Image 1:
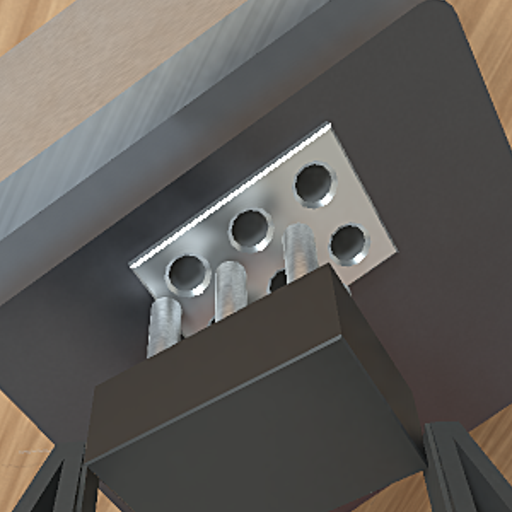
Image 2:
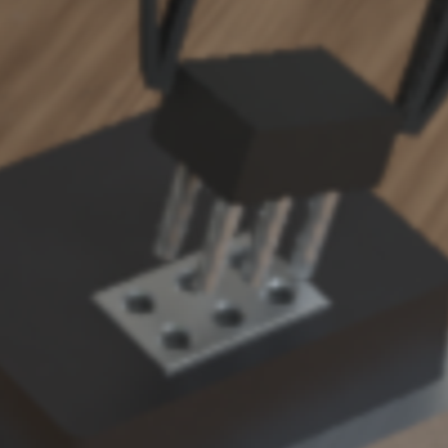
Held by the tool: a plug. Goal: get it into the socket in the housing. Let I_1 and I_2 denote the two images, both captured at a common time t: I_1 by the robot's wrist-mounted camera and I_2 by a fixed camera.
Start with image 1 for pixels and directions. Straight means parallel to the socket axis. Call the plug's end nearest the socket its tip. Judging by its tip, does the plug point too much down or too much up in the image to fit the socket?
up
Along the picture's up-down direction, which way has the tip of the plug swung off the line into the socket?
Upward
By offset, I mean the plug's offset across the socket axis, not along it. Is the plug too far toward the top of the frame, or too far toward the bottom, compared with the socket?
Too far toward the bottom
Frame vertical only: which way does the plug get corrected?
Toward the top
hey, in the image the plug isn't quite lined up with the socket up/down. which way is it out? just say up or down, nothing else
down
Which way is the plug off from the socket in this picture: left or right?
left
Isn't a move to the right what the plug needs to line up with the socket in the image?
Yes
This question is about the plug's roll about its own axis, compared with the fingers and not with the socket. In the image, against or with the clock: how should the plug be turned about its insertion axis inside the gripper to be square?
with the clock
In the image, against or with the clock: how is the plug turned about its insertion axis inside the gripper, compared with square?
against the clock
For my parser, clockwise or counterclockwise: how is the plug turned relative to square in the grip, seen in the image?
counterclockwise
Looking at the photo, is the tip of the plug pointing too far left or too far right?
It's pointing too far right.
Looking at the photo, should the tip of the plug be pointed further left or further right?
It should be pointed further left.
